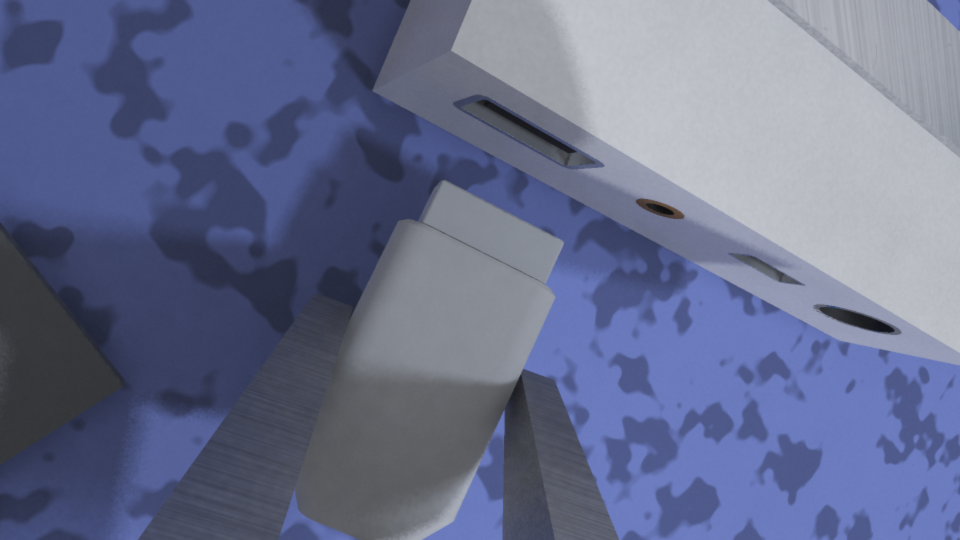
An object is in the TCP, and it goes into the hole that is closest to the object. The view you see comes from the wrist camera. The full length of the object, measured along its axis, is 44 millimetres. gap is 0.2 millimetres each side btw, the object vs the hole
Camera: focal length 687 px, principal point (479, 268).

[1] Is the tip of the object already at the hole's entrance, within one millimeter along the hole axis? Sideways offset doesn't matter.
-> no
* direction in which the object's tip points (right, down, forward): [0.42, -0.90, 0.11]
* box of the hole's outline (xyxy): [459, 98, 598, 165]
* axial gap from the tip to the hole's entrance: 11 mm
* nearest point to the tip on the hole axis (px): (497, 213)
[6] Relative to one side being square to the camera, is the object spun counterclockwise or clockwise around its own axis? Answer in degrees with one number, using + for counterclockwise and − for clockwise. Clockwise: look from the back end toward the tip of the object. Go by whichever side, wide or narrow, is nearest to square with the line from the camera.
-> -9
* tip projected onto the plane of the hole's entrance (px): (529, 135)
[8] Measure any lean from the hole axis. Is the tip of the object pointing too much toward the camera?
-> No
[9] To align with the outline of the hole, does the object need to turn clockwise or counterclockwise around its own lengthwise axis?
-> clockwise
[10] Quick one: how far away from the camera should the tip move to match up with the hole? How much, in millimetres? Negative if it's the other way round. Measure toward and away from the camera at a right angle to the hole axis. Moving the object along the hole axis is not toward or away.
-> 0
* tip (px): (498, 213)
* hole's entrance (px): (529, 134)
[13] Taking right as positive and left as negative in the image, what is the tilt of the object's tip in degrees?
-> 3°
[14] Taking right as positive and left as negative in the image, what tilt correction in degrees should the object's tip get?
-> -3°
